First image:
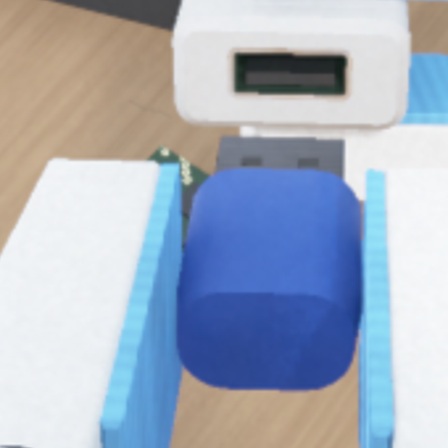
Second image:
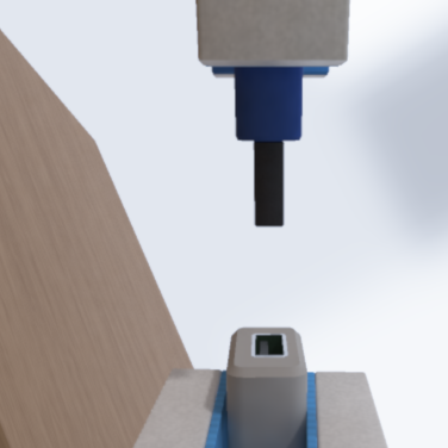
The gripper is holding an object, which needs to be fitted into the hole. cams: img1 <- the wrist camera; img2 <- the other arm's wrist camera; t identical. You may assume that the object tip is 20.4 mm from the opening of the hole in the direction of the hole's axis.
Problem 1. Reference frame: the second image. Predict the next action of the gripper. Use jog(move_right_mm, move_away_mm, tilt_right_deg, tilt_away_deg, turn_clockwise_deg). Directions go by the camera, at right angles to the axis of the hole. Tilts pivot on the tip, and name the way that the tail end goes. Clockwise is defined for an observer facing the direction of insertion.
jog(0.0, 0.0, 0, 0, 0)
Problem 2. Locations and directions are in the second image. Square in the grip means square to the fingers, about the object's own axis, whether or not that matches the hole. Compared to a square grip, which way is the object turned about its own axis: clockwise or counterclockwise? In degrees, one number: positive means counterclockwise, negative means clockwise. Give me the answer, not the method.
0
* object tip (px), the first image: (282, 156)
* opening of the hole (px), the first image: (289, 74)
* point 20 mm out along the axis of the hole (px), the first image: (282, 155)
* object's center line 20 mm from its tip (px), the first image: (273, 259)
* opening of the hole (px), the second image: (269, 344)
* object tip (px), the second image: (268, 221)
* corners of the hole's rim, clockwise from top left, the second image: (255, 334), (282, 334), (284, 356), (254, 356)
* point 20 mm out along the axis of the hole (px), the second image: (268, 224)
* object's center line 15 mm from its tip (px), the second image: (268, 118)
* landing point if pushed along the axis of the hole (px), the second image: (269, 344)
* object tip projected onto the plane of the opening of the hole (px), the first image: (289, 74)
